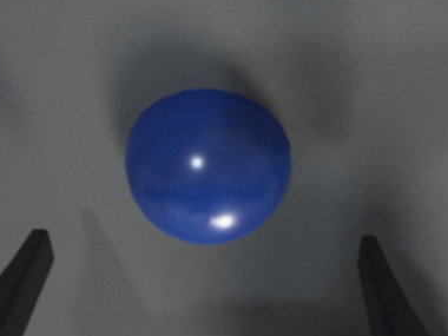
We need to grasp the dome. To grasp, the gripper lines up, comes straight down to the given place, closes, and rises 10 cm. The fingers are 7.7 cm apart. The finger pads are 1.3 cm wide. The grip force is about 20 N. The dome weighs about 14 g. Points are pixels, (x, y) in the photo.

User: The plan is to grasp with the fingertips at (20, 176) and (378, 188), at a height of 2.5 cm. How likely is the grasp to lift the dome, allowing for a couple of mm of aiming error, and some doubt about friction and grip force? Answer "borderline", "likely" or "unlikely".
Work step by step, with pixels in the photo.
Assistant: Way in: clear.
Between the pads: nothing. They close 0.5 cm short of it.
Answer: unlikely
